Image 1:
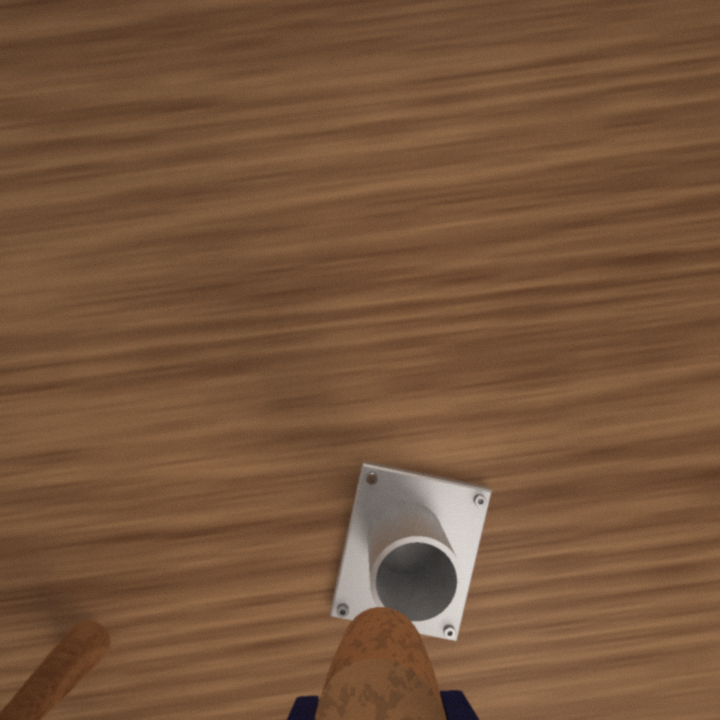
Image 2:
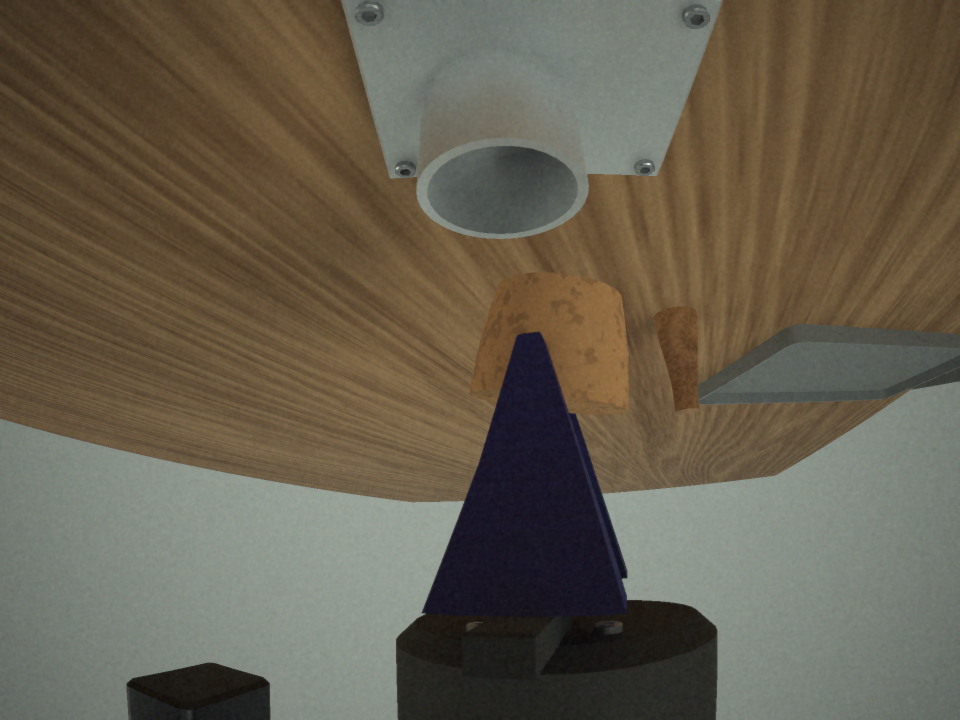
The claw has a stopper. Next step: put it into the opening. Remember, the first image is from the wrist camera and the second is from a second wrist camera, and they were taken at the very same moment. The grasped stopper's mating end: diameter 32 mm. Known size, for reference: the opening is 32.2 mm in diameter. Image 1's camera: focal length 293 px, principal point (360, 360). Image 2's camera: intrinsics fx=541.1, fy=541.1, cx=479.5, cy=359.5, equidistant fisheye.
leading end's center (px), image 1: (383, 652)
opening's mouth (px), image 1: (416, 582)
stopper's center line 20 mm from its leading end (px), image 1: (381, 716)
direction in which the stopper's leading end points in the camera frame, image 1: [0.10, 0.14, 0.99]
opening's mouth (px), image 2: (502, 194)
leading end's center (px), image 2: (559, 294)
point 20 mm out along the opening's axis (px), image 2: (506, 276)
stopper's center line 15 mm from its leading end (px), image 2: (552, 360)
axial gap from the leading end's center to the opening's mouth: 18.1 mm
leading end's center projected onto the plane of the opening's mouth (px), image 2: (554, 225)
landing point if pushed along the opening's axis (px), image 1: (379, 605)
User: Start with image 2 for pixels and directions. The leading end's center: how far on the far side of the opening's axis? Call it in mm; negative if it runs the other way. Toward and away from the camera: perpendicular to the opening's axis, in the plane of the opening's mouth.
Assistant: 13.5
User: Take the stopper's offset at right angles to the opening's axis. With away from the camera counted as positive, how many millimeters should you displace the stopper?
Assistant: -13.5 mm
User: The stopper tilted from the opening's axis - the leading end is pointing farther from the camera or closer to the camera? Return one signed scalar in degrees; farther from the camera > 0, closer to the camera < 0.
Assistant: -7.7
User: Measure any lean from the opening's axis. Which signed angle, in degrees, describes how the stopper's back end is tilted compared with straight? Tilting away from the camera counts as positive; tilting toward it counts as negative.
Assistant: +7.7°
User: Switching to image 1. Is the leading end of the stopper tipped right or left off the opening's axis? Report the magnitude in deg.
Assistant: right, 4.7 degrees
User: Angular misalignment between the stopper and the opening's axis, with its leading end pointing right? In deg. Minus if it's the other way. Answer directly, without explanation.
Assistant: 4.7
